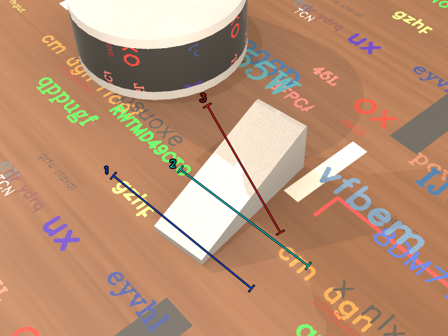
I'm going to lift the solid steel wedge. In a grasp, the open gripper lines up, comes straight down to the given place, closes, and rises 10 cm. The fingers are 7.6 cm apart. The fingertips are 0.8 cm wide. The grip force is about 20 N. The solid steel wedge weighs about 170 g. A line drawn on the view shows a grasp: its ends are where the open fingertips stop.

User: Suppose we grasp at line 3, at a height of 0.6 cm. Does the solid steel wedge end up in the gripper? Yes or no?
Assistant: Yes
